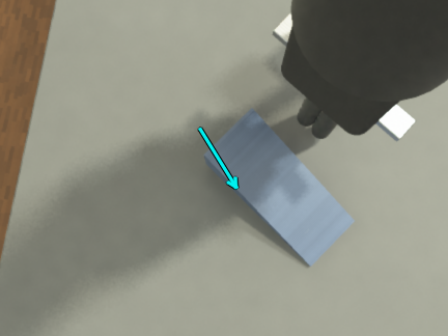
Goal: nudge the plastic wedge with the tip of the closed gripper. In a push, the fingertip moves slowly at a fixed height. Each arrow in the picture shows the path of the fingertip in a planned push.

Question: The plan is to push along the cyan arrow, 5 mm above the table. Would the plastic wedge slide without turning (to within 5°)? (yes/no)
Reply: no
